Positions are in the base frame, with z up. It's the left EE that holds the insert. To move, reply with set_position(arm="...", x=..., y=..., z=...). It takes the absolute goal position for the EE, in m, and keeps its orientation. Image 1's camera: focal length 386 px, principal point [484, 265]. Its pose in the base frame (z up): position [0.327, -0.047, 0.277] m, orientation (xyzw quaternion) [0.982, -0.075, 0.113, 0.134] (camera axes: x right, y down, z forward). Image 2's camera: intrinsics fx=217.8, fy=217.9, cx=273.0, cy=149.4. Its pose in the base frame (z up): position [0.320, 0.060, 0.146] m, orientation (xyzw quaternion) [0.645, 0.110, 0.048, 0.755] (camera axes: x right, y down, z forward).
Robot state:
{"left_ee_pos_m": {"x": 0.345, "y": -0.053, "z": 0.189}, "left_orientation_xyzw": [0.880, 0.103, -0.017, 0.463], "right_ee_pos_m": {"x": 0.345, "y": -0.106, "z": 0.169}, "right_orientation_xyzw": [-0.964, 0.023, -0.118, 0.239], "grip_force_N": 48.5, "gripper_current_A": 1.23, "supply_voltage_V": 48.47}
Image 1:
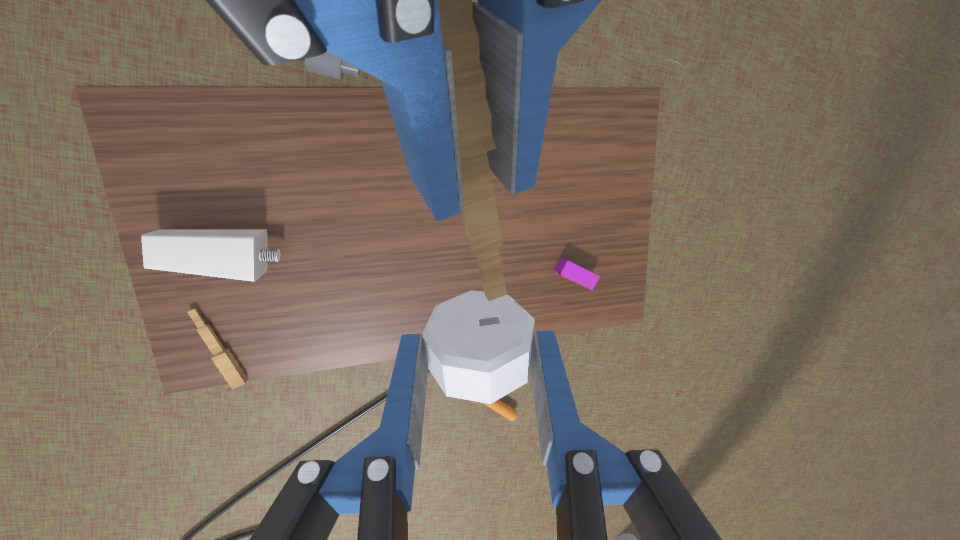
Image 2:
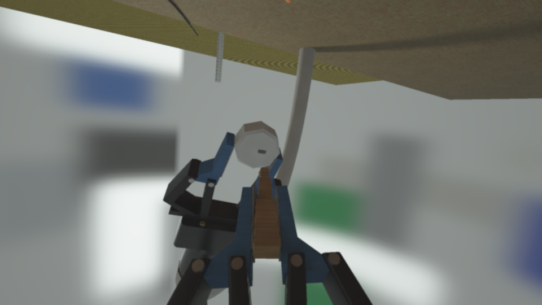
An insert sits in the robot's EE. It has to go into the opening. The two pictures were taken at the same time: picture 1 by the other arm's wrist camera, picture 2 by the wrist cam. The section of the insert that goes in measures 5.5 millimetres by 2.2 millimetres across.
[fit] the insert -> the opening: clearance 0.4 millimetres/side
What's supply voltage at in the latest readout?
48.47 V
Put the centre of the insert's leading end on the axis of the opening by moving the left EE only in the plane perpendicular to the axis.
set_position(arm="left", x=0.344, y=-0.051, z=0.184)
